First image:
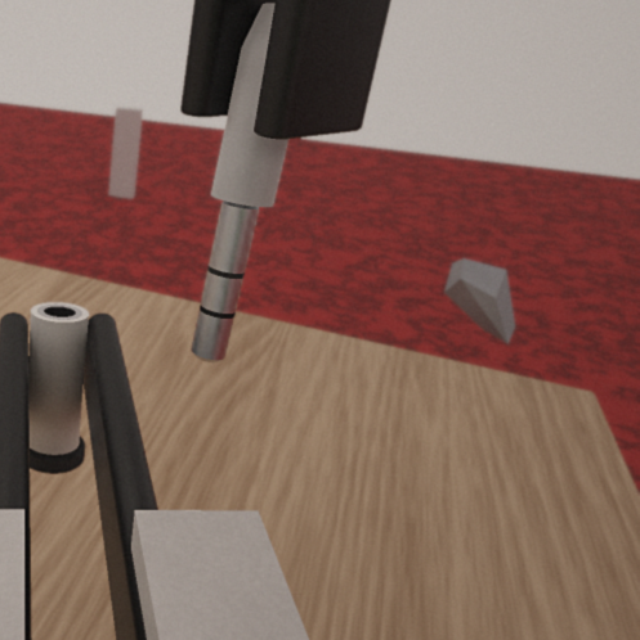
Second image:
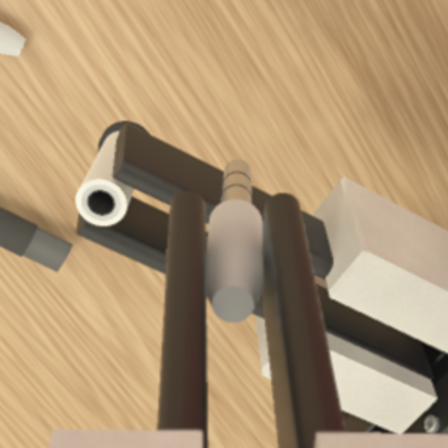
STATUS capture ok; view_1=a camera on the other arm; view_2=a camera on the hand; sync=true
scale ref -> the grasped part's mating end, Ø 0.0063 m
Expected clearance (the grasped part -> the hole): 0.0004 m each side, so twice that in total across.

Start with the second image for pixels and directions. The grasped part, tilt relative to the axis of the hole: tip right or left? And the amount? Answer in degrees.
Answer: 2 deg left
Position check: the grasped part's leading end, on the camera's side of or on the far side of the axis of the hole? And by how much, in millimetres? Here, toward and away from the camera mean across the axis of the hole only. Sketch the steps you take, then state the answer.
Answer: The second image: tip at [237, 170], hole at [101, 202]
The first image: tip at [206, 357], hole at [59, 311]
Let g be the gap along the axis, d the offset away from the second image's camera, and s the offset to the right in the second image
s ≈ 28.6 mm
In the second image it looks -19.9 mm out along the axis: 0.5 g + 0.86 d - 0.12 s = -19.9
In the first image it looks -6.6 mm out along the axis: 0.94 g - 0.11 d - 0.32 s = -6.6
Solving: g = 0.4 mm, d = -19.4 mm
=> 19.4 mm to the camera's side
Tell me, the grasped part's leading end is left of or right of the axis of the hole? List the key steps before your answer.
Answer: Tip at [237, 170], hole at [101, 202]
Gap along the axis ≈ 0.3 mm
Pushed straight in, it lands at [237, 169]
Its miss has a component of 120.1 px right
Scale that way ≈ 4.2 px/mm
Offset = 120.1 / 4.2 = 28.6 mm
=> right
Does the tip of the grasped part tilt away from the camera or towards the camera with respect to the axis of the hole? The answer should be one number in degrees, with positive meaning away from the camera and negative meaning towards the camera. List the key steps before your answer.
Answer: If it were straight, the grasped part would be seen about 25° from end-on
It's seen about 21° from end-on
Its rear end leans 25 - 21 = 4° towards the camera, so its tip points away from the camera
=> 4
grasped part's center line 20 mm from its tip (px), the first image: [229, 254]
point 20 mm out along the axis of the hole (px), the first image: [65, 221]
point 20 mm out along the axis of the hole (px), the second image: [82, 243]
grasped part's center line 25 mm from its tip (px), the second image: [236, 213]
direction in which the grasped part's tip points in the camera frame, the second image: [0.06, -0.31, 0.95]
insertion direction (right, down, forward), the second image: [0.11, -0.37, 0.92]
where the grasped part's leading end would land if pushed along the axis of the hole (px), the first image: [206, 359]
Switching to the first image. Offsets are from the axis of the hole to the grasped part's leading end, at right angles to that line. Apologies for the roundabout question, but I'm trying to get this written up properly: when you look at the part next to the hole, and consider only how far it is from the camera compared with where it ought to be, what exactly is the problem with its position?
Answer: It's too close to the camera
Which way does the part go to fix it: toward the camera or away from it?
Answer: Away from the camera, 17.7 mm.
